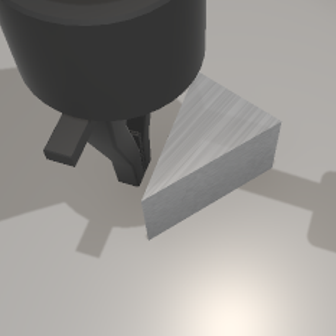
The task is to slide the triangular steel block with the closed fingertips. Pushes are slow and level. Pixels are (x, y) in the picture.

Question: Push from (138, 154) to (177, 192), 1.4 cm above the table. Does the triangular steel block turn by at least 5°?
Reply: Yes.
